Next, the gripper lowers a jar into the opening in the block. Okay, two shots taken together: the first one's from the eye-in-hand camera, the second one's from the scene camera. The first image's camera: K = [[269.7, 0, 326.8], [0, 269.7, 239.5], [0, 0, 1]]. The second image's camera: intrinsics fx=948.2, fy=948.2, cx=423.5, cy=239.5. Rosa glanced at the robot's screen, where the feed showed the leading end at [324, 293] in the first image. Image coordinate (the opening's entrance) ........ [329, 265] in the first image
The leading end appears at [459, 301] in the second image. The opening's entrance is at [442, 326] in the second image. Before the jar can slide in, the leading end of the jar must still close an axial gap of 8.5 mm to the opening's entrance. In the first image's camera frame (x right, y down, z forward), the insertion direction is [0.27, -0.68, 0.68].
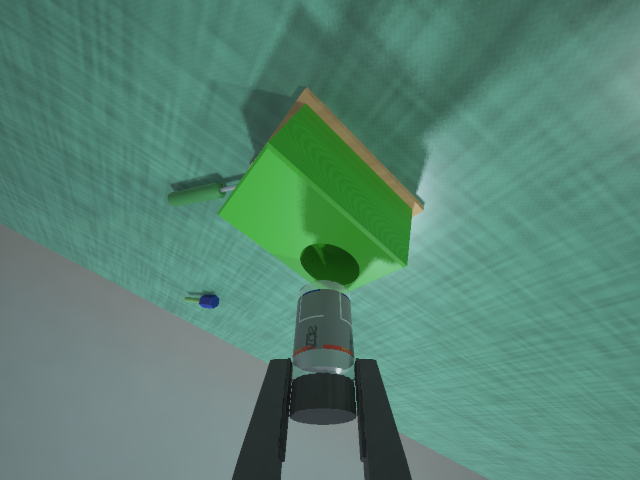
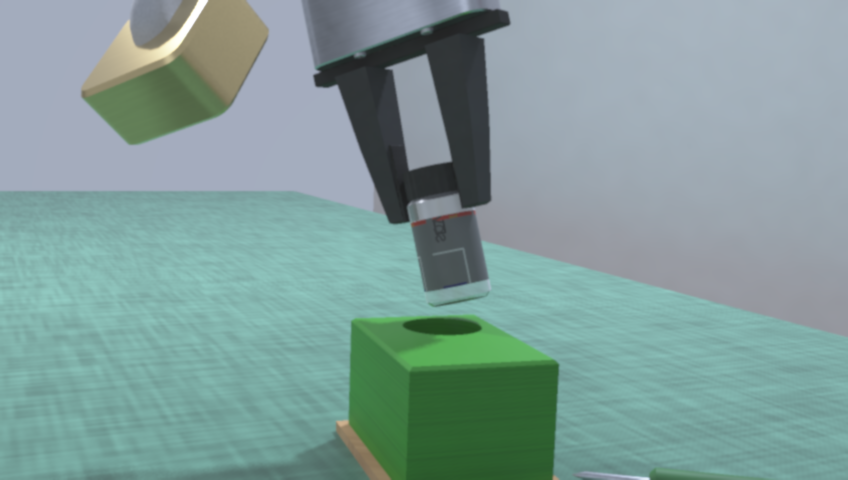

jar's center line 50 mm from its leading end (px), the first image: [323, 396]
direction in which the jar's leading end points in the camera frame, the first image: [0.00, -0.70, 0.71]
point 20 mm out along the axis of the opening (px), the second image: [444, 277]
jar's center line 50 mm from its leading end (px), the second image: [436, 184]
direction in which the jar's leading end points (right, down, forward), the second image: [0.20, 0.98, -0.02]
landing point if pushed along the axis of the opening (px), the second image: [459, 321]
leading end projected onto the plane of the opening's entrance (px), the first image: [328, 280]

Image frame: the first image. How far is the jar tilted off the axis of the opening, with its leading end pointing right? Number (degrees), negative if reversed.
-16

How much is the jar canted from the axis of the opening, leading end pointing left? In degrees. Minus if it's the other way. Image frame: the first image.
16

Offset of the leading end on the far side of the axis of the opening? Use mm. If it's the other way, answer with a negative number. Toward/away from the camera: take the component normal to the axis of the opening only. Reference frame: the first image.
13

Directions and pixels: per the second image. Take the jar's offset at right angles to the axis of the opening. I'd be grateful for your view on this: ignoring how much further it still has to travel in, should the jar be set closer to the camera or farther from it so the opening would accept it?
closer
